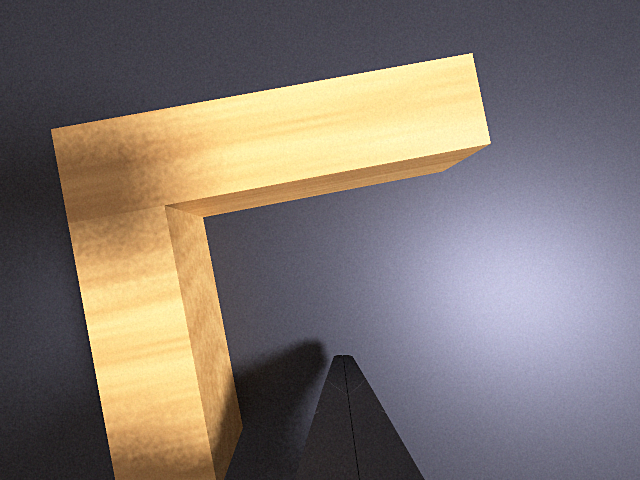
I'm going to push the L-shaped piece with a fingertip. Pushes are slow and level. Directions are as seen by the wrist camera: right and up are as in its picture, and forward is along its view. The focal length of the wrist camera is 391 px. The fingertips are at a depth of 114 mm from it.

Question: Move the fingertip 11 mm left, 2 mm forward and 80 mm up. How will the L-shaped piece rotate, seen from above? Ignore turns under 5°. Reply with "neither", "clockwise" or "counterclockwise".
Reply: counterclockwise

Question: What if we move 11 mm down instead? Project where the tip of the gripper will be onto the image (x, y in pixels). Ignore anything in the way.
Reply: (342, 400)
